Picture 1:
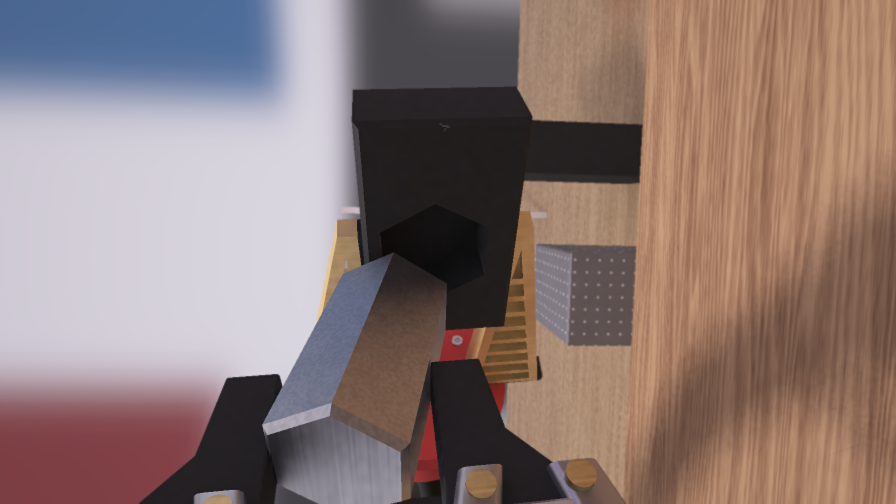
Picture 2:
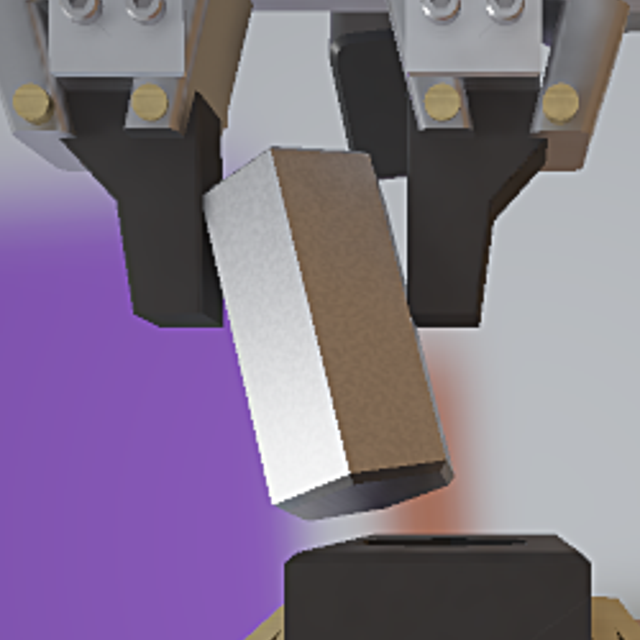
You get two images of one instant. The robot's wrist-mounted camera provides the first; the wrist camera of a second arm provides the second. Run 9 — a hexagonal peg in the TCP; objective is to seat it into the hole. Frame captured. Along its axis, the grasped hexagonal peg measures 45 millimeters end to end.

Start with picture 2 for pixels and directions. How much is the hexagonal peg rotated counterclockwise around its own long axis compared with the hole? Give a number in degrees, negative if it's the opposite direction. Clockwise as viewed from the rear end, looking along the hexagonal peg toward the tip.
0
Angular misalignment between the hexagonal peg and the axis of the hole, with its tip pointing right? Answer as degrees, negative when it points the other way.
+13
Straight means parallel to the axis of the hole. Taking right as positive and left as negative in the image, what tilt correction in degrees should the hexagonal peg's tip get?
-13°
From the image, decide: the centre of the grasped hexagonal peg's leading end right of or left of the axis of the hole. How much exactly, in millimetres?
left, 10.0 mm
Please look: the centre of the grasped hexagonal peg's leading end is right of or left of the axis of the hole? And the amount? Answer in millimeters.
left, 10.0 mm
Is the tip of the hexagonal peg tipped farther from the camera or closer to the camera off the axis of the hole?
closer
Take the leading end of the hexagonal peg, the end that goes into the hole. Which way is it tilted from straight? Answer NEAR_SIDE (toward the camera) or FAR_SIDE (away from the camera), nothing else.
NEAR_SIDE
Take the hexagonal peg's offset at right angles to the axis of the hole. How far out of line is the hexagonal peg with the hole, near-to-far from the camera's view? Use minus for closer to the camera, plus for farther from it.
-6.2 mm
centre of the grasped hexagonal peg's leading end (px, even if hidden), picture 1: [396, 299]
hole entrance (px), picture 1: [434, 254]
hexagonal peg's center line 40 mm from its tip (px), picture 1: [344, 444]
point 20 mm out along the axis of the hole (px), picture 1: [444, 318]
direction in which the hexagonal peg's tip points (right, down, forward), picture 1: [0.13, -0.52, 0.85]
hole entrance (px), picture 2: [443, 541]
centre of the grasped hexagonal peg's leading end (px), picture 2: [371, 497]
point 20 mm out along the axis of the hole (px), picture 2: [442, 402]
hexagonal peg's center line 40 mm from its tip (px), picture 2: [304, 223]
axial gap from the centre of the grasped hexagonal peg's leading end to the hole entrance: 6.3 mm
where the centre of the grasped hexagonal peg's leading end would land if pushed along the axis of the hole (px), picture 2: [371, 544]
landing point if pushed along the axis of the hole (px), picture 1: [395, 281]
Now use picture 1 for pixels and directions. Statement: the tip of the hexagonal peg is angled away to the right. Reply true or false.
true
